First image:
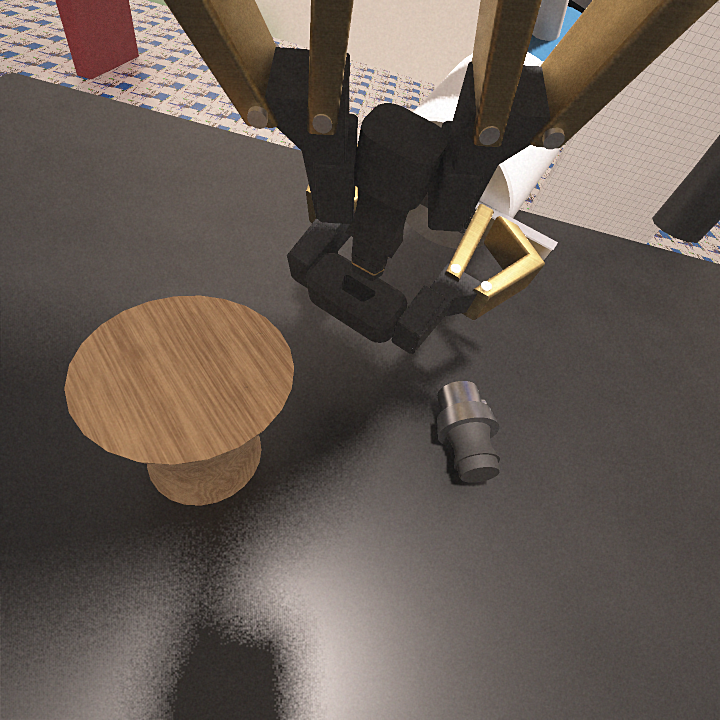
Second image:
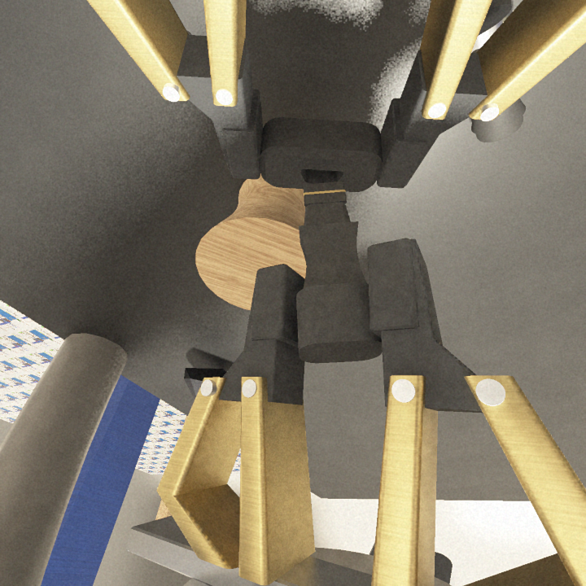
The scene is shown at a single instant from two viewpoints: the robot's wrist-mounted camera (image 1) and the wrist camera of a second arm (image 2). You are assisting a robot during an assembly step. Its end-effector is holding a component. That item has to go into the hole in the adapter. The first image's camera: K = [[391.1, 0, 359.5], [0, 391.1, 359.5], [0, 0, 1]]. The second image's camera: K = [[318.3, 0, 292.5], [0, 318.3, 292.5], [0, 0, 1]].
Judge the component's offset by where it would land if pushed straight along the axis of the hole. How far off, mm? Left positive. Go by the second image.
-1 mm

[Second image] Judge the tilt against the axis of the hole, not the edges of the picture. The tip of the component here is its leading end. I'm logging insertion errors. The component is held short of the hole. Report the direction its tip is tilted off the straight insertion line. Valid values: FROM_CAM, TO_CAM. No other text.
FROM_CAM

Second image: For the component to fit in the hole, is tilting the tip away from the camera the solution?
No

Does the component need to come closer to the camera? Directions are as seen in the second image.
No.

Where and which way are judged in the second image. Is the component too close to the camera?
Yes.

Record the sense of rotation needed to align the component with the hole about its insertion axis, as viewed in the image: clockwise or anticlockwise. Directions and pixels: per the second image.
clockwise

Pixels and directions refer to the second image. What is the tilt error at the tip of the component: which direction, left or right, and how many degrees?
Left, 5.4°

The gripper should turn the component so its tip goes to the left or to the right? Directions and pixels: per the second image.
So the tip goes to the right.
